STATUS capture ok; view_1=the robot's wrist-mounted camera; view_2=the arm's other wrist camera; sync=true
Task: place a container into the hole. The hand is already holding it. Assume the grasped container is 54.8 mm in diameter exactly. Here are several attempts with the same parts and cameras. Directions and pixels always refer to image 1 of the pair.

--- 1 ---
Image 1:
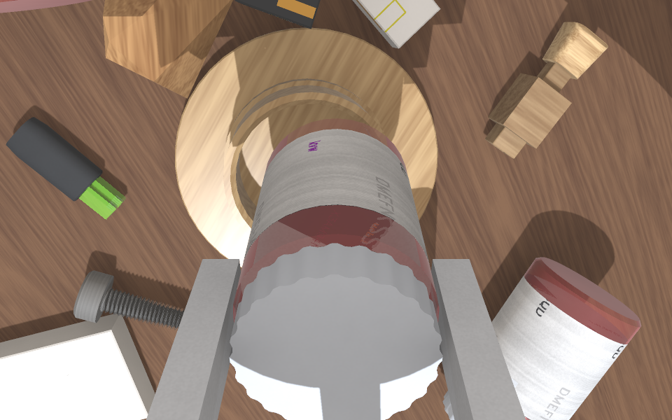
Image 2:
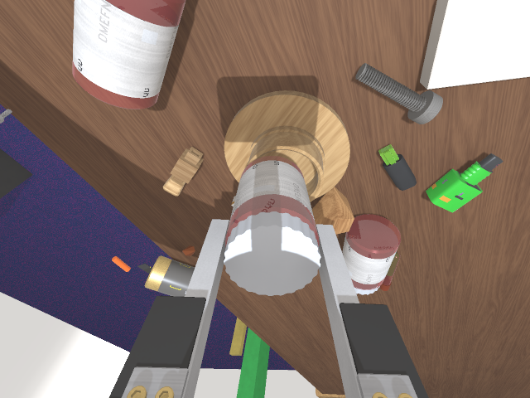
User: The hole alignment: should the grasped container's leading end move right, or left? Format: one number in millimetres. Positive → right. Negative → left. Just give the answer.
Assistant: -9
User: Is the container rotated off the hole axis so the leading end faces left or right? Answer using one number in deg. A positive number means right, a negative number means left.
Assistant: 8
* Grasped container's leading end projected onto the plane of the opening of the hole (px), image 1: (334, 178)
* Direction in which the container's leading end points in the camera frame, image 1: [0.00, -0.52, 0.86]

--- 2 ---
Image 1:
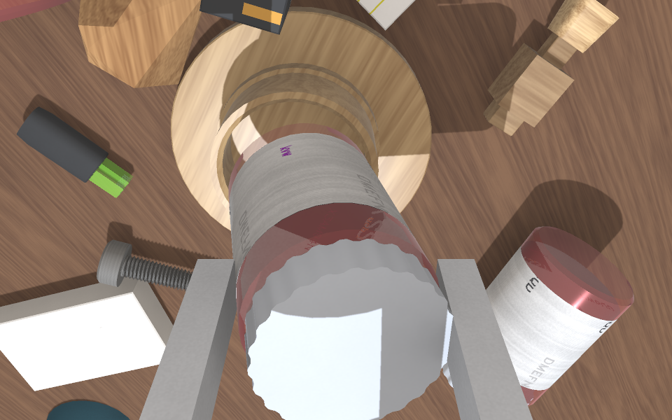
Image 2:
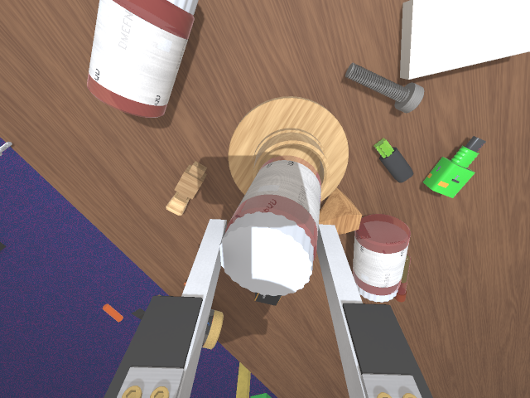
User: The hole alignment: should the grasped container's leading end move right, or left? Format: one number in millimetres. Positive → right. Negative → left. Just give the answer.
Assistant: -3
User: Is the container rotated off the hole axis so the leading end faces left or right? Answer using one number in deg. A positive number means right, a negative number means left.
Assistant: -11
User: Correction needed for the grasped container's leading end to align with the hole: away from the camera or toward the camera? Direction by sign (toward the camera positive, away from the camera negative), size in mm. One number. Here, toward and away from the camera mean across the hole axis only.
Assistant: -1
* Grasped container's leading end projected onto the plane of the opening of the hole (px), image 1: (302, 172)
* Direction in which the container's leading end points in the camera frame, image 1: [-0.20, -0.48, 0.85]
